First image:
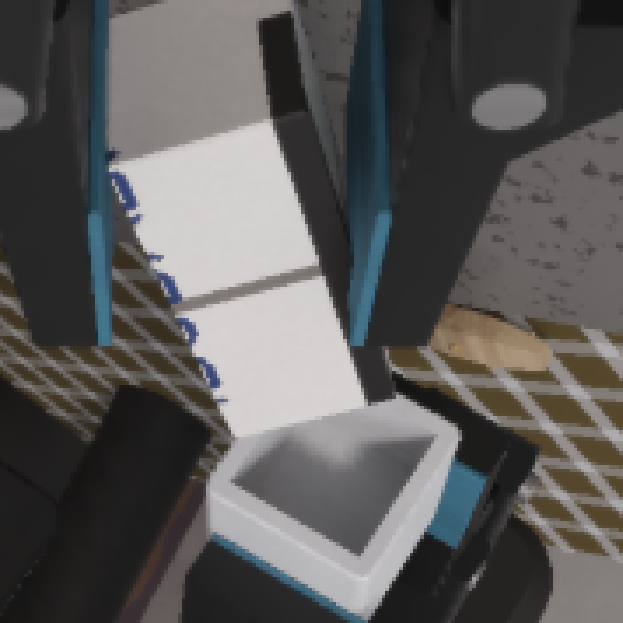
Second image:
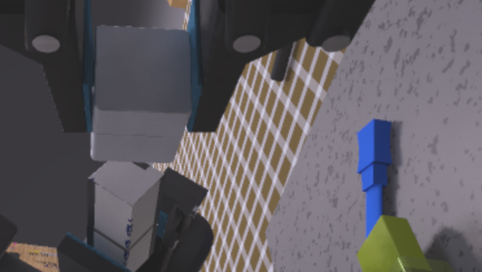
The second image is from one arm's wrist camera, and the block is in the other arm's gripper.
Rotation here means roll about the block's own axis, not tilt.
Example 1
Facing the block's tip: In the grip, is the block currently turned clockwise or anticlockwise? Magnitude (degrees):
Clockwise, 5.2°
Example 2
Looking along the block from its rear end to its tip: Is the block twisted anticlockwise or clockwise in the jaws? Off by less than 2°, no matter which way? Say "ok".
Anticlockwise
